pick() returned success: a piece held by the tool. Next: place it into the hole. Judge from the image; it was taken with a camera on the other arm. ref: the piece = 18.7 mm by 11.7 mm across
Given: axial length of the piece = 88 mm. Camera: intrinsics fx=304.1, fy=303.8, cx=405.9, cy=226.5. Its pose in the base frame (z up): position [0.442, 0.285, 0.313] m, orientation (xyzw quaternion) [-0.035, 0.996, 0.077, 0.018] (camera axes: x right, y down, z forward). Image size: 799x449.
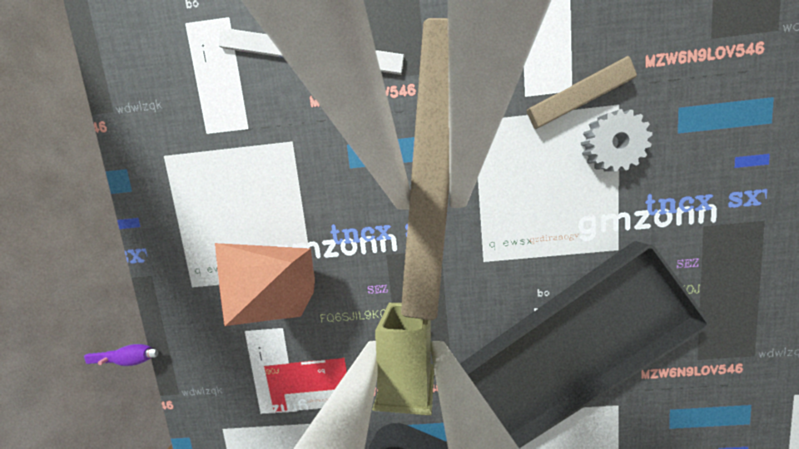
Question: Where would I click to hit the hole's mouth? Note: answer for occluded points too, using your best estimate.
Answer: x=405, y=316

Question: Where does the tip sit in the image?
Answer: x=420, y=307

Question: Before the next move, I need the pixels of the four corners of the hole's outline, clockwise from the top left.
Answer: x=392, y=304, x=425, y=305, x=421, y=330, x=381, y=328

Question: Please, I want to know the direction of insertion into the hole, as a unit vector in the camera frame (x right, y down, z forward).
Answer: [0.02, 0.99, 0.13]

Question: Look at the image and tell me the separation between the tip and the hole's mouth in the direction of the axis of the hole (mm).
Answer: 3.1 mm

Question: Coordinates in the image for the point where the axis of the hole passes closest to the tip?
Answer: x=405, y=307

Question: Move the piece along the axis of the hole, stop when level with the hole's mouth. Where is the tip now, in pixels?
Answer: x=420, y=316

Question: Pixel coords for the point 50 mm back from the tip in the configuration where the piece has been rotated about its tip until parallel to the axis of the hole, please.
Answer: x=418, y=160

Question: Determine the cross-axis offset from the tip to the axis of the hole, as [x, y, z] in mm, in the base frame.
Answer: [5.2, 0.4, -0.2]

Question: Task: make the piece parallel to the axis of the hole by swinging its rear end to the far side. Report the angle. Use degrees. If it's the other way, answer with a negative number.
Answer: 1

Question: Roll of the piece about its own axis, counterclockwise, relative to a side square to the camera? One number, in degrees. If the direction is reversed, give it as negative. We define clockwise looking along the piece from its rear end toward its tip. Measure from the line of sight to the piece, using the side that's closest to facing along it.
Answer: -2

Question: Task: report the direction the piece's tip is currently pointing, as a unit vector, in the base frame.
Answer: [0.01, 1.00, 0.01]

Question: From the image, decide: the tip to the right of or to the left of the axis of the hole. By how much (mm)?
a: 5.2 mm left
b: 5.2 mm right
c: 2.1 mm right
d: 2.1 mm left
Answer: b

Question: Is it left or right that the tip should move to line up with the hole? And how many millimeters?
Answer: Left, 5.2 mm

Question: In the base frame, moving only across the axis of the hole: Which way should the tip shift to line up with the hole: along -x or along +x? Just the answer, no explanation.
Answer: +x

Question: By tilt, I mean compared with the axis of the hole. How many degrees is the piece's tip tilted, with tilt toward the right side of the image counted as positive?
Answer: -5°

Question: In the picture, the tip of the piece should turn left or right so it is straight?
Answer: right

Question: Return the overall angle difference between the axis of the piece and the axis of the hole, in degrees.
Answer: 5°
